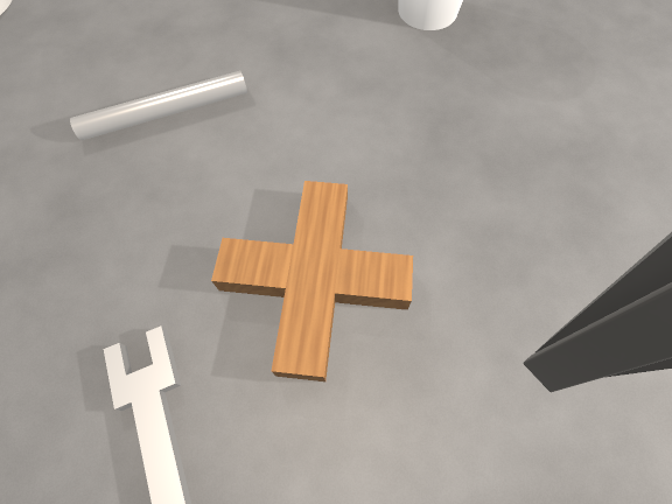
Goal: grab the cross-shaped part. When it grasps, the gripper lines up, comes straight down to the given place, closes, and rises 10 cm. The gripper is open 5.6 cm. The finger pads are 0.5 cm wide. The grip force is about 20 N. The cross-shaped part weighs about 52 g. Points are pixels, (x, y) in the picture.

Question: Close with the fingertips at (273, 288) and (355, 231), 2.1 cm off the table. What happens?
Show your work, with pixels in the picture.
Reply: Way in: clear.
Between the pads: nothing. They close 0.4 cm short of it.
Answer: The fingers miss it, and close on air.
